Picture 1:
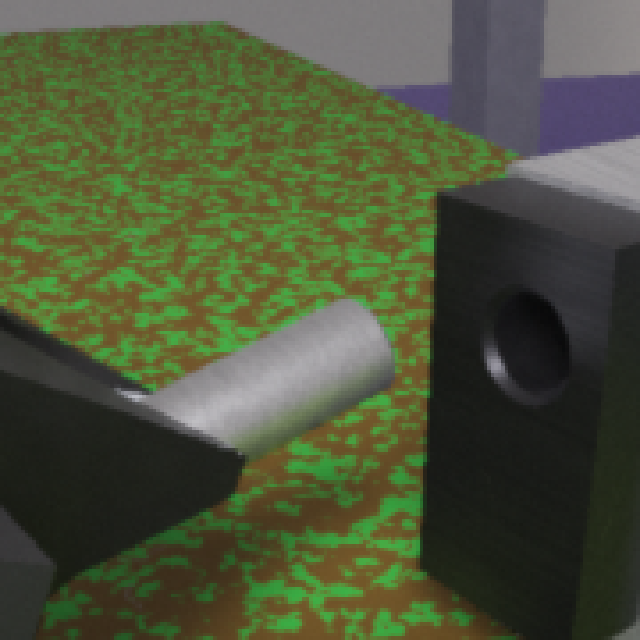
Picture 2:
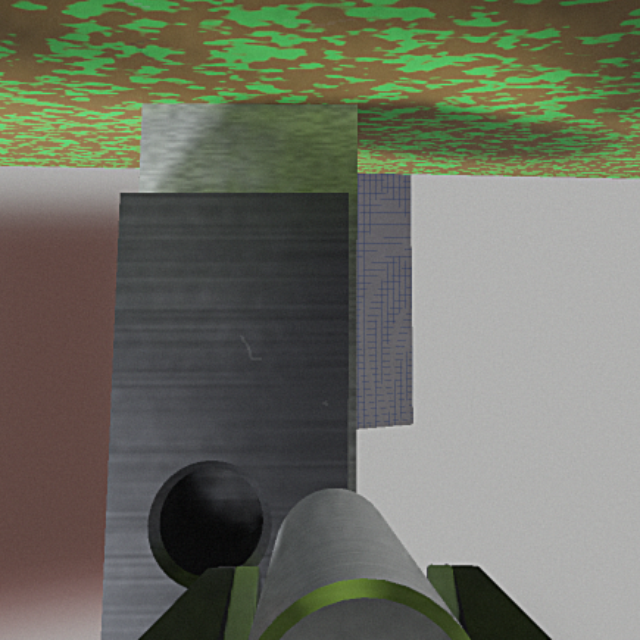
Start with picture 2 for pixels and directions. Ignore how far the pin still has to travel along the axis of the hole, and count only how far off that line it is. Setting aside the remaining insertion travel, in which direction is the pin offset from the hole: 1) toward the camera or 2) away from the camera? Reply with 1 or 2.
1
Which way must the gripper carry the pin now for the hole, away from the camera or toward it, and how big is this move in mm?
Away from the camera, 5 mm.
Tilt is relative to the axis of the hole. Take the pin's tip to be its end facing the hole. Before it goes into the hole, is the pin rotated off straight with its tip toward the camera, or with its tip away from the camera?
It's rotated with its tip away from the camera.
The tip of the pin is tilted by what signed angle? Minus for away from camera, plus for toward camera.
-14°
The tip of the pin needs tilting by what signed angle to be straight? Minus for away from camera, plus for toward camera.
+14°
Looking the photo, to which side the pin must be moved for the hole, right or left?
Left
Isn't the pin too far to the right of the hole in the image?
Yes
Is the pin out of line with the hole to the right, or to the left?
right
